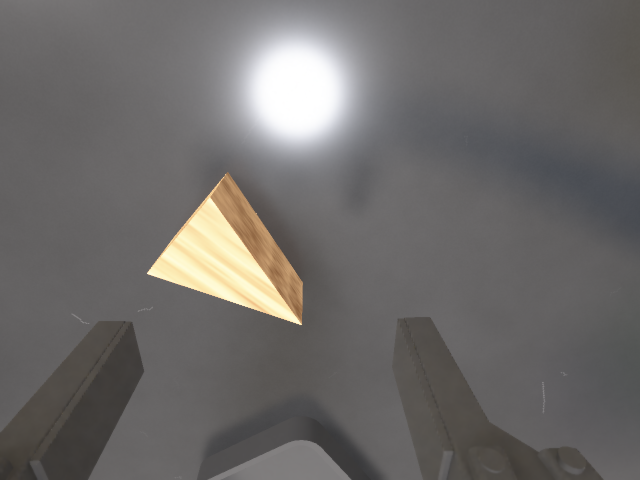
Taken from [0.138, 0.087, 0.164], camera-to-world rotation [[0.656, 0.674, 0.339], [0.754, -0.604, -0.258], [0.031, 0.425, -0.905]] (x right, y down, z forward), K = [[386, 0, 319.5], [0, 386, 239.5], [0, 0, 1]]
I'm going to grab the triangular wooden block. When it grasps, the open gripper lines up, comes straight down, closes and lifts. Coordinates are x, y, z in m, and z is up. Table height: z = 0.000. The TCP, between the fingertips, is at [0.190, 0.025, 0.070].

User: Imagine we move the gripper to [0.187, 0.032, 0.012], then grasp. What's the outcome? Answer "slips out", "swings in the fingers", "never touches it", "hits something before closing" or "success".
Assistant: hits something before closing

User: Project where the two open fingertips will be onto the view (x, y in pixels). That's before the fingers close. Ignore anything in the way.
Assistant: [196, 243] and [377, 241]

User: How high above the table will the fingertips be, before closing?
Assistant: 0.012 m

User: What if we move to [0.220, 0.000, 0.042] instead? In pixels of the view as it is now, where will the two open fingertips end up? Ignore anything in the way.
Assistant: [189, 375] and [377, 372]

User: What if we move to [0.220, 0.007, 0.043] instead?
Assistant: [197, 370] and [389, 366]

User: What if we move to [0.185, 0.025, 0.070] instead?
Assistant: [126, 337] and [385, 334]

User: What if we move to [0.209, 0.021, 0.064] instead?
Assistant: [185, 374] and [415, 371]

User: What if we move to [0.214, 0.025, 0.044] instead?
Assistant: [218, 338] and [418, 336]

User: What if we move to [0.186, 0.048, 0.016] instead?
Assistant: [220, 222] and [409, 222]
